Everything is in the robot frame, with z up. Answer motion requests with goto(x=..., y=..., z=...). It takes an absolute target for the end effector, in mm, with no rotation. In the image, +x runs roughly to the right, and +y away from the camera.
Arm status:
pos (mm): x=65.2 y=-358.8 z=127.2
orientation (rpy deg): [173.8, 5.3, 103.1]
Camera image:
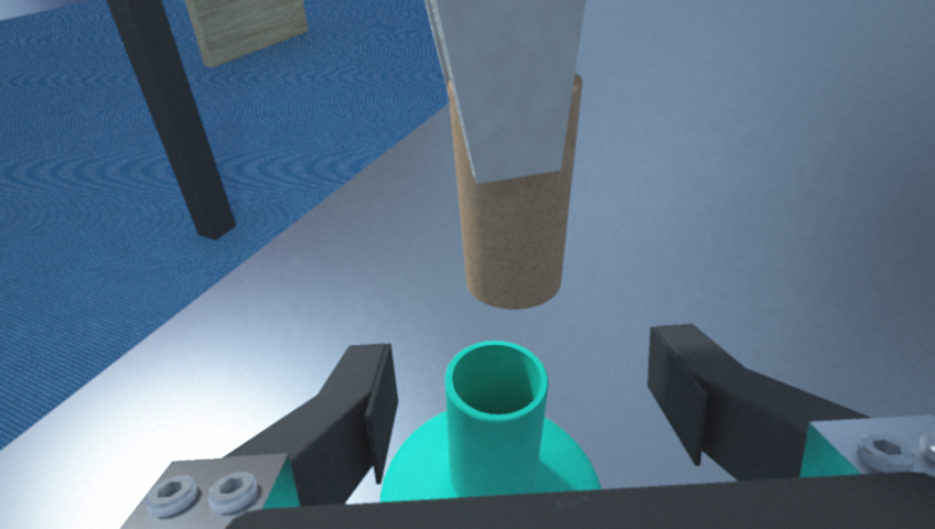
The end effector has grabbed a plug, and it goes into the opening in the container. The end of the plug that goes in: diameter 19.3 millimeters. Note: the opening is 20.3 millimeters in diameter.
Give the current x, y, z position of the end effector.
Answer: x=65.2 y=-358.8 z=127.2
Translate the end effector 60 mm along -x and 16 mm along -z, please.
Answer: goto(x=5.2, y=-358.8, z=111.2)
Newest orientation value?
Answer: [173.8, 5.3, 103.1]
